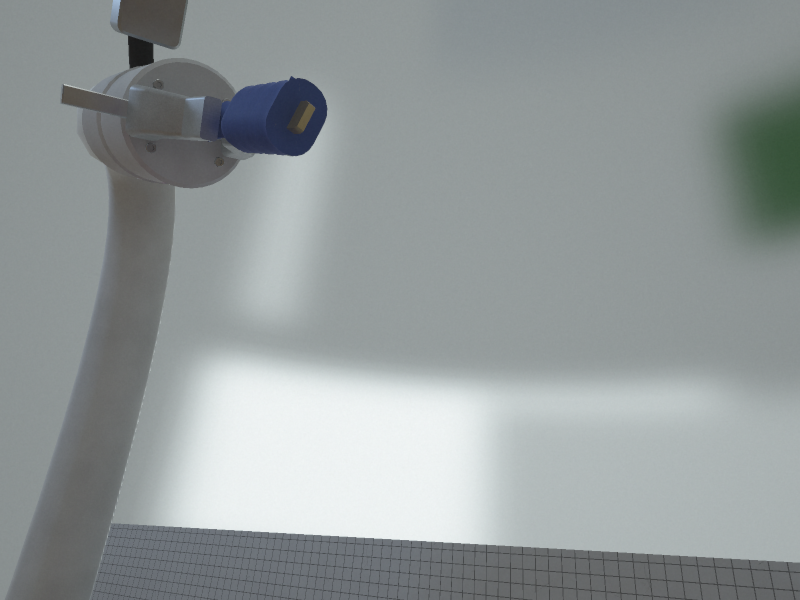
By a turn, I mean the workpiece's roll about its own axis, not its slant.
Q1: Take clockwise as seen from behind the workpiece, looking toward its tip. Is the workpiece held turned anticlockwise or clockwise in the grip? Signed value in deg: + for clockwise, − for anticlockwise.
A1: -20.6
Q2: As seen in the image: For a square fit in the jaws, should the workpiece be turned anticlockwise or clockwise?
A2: anticlockwise
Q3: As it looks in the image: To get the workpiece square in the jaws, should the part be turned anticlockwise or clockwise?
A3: anticlockwise
